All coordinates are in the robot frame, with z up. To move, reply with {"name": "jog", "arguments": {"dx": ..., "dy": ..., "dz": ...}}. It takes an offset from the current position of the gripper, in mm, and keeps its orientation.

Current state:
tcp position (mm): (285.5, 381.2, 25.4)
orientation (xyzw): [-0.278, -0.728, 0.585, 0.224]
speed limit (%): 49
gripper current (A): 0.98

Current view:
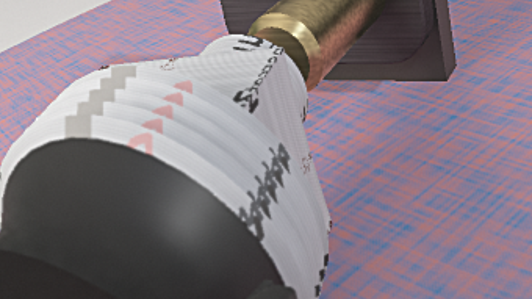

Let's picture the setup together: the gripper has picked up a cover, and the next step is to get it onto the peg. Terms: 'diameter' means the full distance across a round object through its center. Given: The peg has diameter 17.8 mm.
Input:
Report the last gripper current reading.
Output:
0.98 A
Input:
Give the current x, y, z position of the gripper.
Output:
(285.5, 381.2, 25.4)
